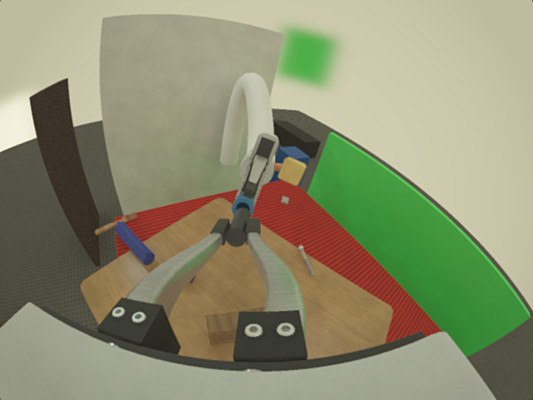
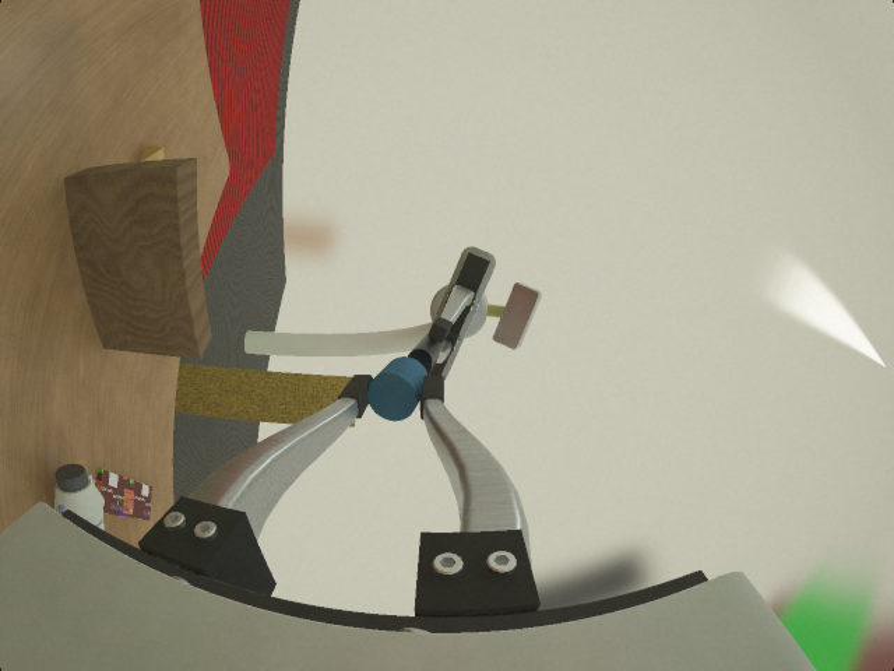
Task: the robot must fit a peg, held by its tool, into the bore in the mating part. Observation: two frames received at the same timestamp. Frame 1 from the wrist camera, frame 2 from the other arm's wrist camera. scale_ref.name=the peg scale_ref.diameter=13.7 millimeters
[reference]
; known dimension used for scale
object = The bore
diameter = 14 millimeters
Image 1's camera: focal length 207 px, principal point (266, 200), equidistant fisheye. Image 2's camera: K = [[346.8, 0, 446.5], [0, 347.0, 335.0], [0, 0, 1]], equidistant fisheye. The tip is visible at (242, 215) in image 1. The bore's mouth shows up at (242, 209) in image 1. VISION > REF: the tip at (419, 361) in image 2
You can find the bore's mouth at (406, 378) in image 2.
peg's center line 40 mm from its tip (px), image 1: (236, 234)
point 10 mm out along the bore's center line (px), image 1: (241, 212)
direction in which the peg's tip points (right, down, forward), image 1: [-0.01, -0.25, 0.97]
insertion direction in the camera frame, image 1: [-0.01, -0.24, 0.97]
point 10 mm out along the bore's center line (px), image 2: (411, 371)
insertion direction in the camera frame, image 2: [-0.14, 0.22, -0.97]
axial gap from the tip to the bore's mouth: 22 mm
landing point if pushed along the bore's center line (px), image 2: (409, 374)
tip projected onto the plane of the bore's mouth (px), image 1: (245, 208)

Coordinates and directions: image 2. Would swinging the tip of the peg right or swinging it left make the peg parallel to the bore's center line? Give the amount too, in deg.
0°
